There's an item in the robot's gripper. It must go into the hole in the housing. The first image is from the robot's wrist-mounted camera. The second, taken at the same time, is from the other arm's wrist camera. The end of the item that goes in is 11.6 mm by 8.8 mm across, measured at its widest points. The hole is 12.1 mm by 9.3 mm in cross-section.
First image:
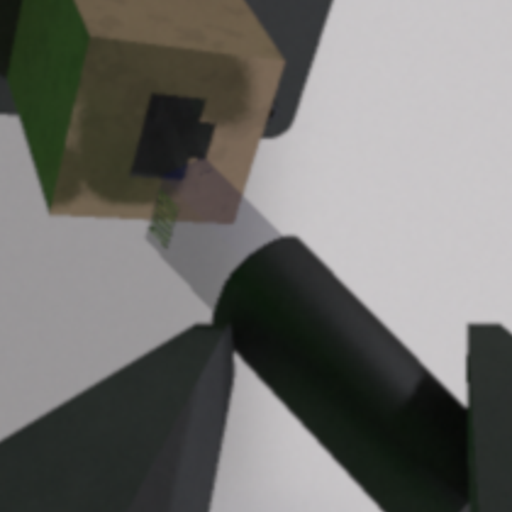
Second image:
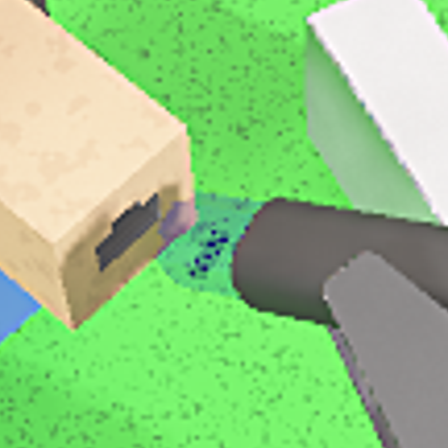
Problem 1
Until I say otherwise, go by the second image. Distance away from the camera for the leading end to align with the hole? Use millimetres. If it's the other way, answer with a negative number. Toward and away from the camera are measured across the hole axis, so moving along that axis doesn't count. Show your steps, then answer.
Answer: The second image: leading end at (185, 238), hole at (128, 232)
The first image: leading end at (173, 197), hole at (167, 137)
Let g be the gap along the axis, d the offset away from the second image's camera, and s the offset downward in the second image
s ≈ -4.4 mm
In the second image it looks 6.5 mm out along the axis: 0.91 g + 0.42 d = 6.5
In the first image it looks -2.5 mm across the axis (right is positive): -0.97 d + 0.24 s = -2.5
Solving: g = 6.5 mm, d = 1.5 mm
=> -1.5

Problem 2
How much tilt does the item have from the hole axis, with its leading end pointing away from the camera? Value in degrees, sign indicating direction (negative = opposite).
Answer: 24

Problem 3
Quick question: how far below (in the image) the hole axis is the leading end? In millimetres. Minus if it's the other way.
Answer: -4.4

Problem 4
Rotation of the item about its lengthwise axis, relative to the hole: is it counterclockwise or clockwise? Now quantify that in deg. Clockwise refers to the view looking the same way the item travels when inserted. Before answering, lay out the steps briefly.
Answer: Across its leading end, its midline runs from (165, 272) to (205, 204)
Matched to the hole, that would run from (162, 268) to (208, 208)
So it's rolled about 9° counterclockwise
=> 9 degrees counterclockwise

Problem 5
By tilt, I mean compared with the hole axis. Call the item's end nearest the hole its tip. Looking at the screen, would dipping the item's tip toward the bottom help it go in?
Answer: No

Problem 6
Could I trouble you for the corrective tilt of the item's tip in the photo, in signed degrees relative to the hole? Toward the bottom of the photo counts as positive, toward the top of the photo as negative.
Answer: -20°
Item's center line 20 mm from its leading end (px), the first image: (280, 309)
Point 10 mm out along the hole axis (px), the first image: (188, 181)
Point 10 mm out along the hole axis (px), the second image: (180, 274)
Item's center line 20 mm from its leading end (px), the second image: (294, 259)
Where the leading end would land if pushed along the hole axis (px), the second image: (152, 210)
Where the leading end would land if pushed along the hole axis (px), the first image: (160, 168)

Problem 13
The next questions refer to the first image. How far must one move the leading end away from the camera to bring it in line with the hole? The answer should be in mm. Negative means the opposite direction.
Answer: -3.9

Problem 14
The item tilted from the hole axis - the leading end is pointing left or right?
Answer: Left

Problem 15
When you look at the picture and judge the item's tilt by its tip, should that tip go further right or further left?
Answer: The tip should go further right.
